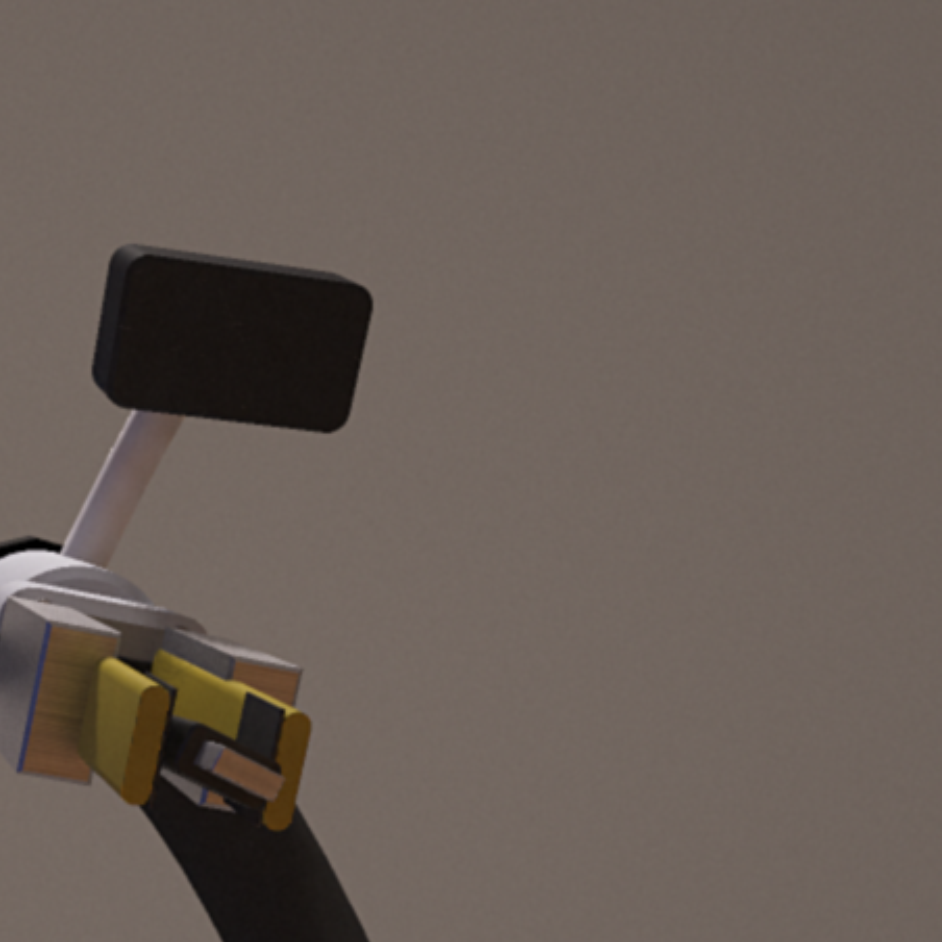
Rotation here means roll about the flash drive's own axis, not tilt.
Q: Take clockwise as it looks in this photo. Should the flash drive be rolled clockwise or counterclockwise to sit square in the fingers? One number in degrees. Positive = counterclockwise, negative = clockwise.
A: 16
